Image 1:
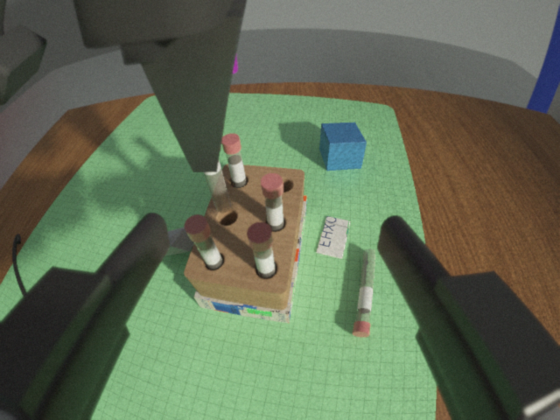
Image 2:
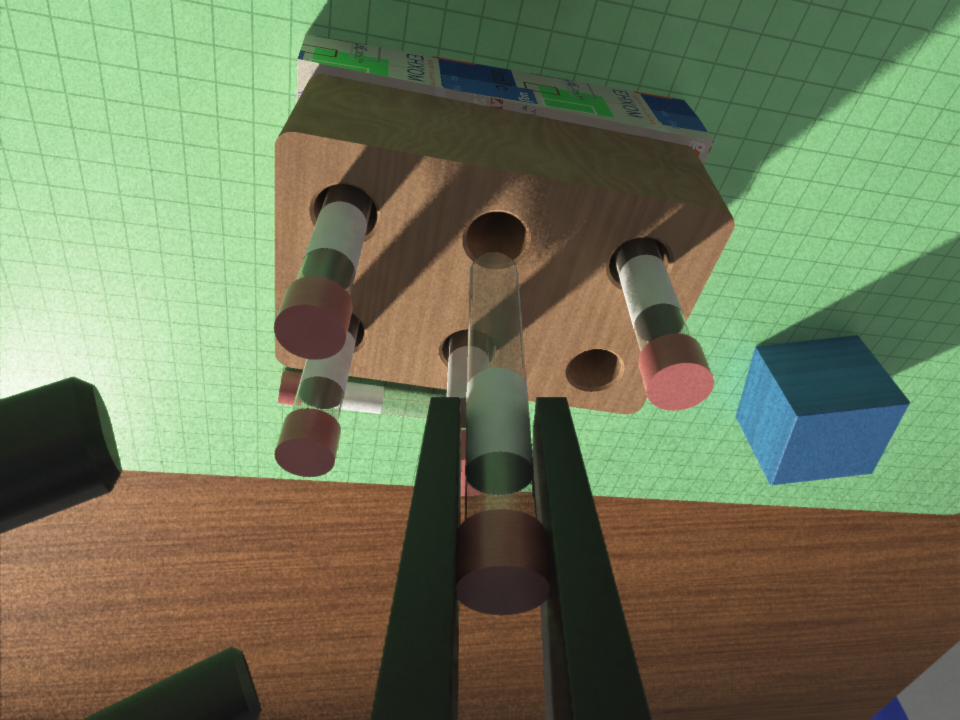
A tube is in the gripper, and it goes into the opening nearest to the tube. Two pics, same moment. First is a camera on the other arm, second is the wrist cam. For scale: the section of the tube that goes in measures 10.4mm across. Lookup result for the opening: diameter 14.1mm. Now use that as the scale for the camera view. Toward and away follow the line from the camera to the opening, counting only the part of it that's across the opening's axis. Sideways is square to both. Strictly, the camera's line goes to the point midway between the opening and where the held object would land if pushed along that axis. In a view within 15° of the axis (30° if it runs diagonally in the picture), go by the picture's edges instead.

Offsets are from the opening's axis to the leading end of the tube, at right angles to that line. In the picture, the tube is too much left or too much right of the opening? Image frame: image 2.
Too much left
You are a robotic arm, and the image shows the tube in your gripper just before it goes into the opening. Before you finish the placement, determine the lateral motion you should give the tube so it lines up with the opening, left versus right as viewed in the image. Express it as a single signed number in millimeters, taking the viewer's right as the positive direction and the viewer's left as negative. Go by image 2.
+0.9 mm
